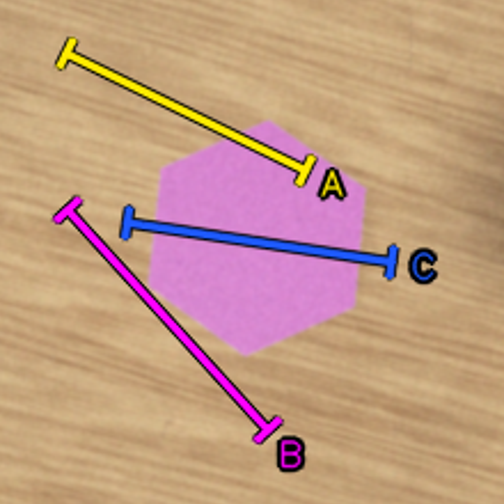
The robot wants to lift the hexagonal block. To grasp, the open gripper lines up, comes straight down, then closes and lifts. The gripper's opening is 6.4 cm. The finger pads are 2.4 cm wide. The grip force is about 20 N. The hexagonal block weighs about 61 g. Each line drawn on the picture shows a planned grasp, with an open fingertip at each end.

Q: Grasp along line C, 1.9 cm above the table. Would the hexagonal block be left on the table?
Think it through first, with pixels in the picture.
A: Open fingertips: (127, 222) and (391, 262)
Way in: clear.
The fingers overlap it by 1.9 cm from their tips.
Width at the pads: 4.5 cm
Once gripped, the pads press on it head-on.
Weight: about 61 g
Center of mass: (257, 244), 0.1 cm horizontally from the middle of where it's gripped
The pads can hold that.
Answer: No
